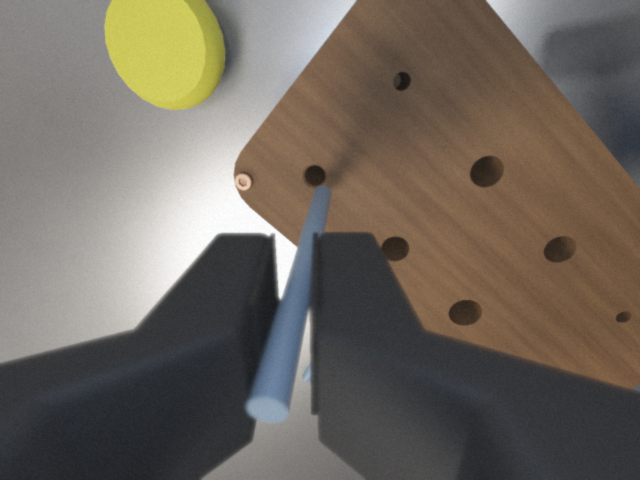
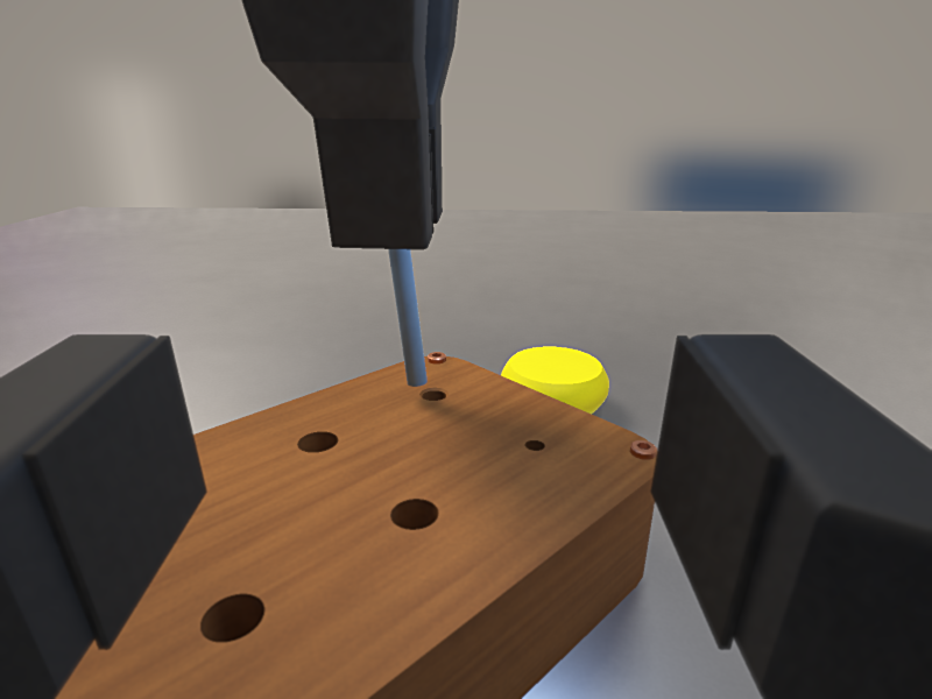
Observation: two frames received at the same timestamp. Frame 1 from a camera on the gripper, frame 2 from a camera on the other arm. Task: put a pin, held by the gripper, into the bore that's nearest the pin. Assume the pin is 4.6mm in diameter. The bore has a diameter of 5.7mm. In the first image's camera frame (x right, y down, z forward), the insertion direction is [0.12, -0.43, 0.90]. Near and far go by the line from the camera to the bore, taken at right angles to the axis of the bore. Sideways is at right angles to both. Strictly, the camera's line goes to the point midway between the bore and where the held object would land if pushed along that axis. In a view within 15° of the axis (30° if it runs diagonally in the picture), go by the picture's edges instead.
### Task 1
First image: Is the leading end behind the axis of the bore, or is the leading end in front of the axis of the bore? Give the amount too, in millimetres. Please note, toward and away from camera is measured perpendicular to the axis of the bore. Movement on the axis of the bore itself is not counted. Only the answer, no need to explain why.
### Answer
2.2 mm behind

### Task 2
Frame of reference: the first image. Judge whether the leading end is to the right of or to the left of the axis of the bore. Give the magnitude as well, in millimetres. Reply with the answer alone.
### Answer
3.7 mm right

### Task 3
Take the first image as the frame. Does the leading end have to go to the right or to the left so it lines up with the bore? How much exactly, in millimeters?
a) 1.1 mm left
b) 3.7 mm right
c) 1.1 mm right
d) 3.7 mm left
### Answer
d

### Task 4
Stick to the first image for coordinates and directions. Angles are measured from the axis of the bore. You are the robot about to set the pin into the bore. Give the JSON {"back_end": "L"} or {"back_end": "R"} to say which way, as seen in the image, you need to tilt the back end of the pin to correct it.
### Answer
{"back_end": "L"}

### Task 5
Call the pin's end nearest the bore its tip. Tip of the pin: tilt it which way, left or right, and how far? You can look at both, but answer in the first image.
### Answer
3° to the right

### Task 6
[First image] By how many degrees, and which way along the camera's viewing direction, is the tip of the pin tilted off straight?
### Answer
5° toward the camera

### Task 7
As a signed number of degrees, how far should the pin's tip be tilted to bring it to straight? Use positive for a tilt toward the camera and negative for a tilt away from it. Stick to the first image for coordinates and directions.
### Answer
-5°

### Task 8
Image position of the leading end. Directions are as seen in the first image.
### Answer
(322, 193)

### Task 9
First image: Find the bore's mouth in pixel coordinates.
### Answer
(314, 176)

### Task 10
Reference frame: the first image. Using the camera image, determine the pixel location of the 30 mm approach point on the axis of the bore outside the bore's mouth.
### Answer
(293, 217)

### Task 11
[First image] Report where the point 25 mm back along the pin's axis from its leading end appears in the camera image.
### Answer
(309, 244)

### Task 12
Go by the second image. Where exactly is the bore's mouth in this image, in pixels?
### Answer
(434, 394)

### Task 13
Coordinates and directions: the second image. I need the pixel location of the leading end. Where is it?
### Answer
(417, 382)

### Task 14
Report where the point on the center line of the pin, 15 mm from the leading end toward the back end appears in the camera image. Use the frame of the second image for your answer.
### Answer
(408, 320)

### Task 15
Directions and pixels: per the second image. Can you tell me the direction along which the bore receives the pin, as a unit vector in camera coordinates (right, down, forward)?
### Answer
[-0.01, 0.92, 0.38]

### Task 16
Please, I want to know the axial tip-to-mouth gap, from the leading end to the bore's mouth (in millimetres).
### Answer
4.2

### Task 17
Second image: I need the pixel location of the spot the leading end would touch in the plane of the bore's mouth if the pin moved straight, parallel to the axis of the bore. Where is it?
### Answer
(417, 398)

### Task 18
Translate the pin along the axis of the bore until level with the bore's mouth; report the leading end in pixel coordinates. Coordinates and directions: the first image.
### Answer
(324, 189)
